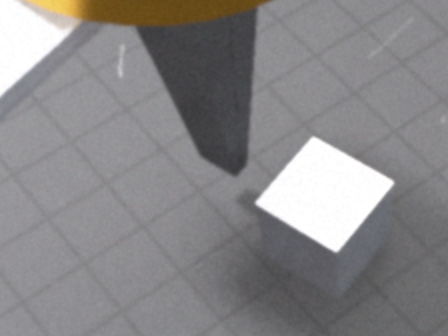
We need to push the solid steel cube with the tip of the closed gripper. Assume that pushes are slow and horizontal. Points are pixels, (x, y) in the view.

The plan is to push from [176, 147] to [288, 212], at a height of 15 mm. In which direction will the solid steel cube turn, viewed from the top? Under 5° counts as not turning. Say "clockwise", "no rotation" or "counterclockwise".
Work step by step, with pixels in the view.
In the view, it goes mostly right.
The center of mass is at [326, 219]. Projected to the push's height, it's at [325, 212].
The push's line passes below the center of mass.
Pushing right, below the center of mass, turns it counterclockwise.
Answer: counterclockwise
